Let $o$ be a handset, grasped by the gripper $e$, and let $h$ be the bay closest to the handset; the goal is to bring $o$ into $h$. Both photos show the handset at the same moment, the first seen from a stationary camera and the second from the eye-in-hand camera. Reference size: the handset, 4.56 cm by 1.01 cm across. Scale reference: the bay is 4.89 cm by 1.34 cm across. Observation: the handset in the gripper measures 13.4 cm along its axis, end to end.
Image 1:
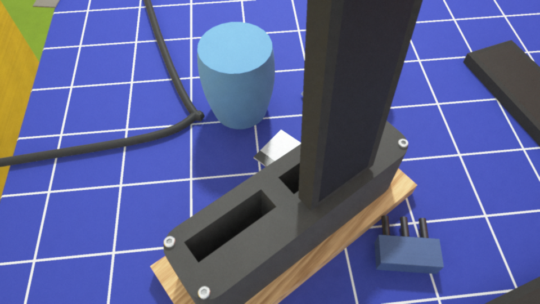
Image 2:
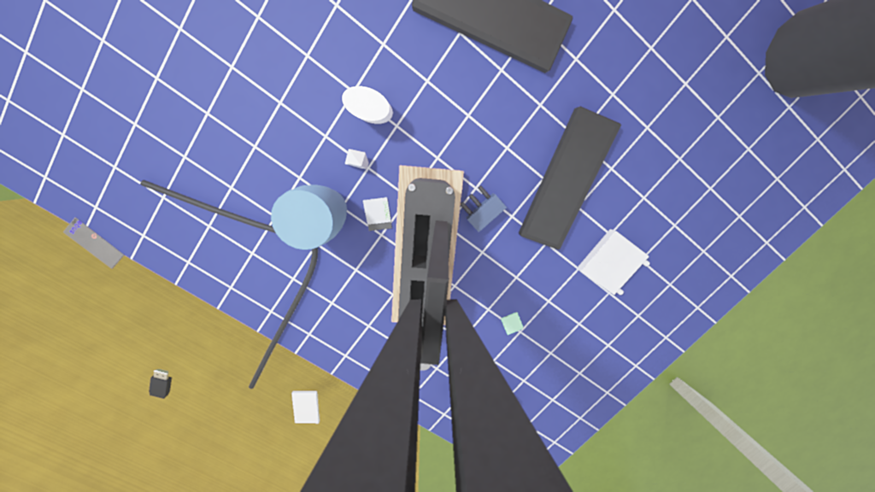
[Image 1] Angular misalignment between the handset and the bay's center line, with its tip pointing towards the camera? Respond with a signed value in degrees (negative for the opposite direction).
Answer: 2
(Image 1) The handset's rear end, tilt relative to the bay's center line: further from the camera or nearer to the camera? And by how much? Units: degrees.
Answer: 2° further
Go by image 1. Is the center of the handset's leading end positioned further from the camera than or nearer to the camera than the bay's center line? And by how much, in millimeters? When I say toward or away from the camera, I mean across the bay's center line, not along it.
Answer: 11.1 mm nearer
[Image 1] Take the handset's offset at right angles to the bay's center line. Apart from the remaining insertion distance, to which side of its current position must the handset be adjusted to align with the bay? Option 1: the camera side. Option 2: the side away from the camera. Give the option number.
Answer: 2
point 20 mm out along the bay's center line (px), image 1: [323, 142]
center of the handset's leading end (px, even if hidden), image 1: [336, 182]
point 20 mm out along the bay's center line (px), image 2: [420, 248]
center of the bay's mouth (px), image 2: [420, 242]
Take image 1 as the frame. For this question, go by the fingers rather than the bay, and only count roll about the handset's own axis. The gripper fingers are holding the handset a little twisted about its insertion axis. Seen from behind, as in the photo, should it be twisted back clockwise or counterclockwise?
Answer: Counterclockwise
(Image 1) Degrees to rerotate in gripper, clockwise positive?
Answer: -6°
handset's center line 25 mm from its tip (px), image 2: [438, 254]
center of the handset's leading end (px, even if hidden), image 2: [438, 245]
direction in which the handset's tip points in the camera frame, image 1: [0.03, 0.58, 0.81]
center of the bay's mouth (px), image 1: [319, 162]
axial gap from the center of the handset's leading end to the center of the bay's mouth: 1.1 mm
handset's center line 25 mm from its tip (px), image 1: [341, 156]
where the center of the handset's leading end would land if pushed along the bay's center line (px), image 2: [438, 245]
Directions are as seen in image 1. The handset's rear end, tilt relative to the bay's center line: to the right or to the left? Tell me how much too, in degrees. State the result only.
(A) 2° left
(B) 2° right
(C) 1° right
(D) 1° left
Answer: A
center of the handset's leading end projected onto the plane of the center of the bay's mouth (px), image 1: [336, 183]
